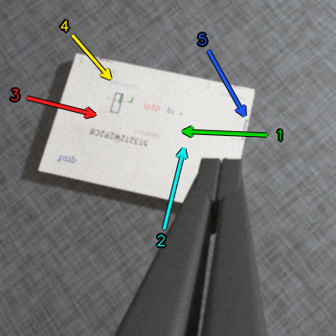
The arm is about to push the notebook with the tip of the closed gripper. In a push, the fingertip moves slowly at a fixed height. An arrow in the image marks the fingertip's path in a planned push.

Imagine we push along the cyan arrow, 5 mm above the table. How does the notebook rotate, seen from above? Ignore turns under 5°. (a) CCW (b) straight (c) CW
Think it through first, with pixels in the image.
The push goes from (164, 228) to (183, 149).
In the image, it goes mostly up.
The center of mass is at (150, 130).
The push's line passes right of the center of mass.
Pushing up, right of the center of mass, turns it counterclockwise.
Answer: a
